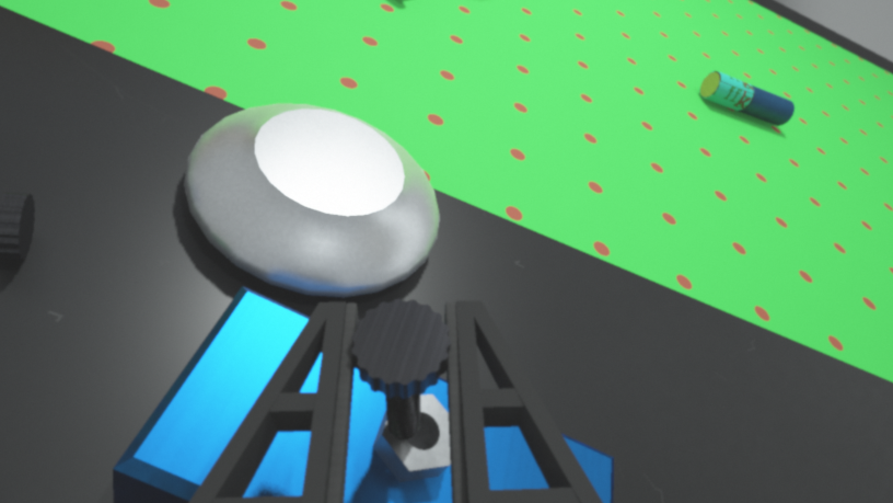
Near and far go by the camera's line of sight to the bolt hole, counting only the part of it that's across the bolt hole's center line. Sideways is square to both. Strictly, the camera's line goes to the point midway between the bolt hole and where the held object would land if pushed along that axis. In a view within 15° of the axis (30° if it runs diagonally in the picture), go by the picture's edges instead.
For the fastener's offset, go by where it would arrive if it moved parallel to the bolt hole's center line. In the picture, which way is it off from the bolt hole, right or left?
left

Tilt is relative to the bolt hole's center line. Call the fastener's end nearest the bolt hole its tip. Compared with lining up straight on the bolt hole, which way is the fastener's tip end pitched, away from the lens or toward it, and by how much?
Away from the lens, 12°

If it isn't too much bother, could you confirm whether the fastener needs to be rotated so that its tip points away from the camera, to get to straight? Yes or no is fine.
No

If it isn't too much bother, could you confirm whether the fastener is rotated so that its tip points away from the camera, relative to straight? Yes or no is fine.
Yes

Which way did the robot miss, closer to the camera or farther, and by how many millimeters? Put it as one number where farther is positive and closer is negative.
-1.9 mm

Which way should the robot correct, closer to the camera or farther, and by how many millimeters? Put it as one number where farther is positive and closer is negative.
+1.9 mm

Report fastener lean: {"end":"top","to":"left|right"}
{"end":"top","to":"left"}
